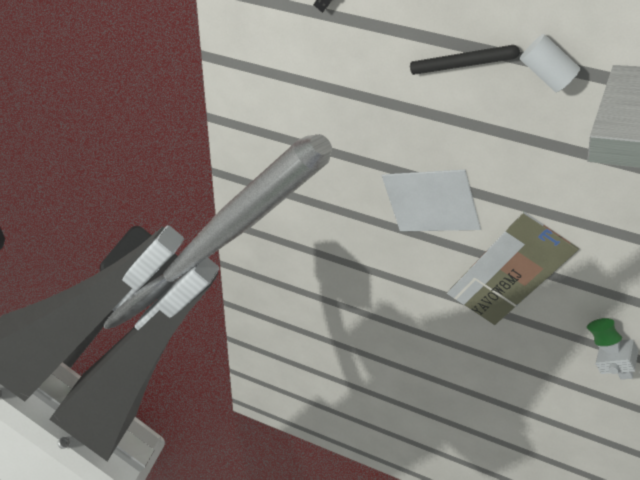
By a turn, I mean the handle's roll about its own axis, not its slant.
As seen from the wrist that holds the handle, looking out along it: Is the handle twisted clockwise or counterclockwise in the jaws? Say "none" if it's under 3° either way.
counterclockwise
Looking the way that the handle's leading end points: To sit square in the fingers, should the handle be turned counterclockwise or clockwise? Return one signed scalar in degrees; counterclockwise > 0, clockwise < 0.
-18
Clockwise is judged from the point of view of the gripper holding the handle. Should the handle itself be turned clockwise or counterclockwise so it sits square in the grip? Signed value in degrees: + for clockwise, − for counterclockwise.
18
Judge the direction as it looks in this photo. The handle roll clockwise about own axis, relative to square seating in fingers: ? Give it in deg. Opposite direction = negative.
18
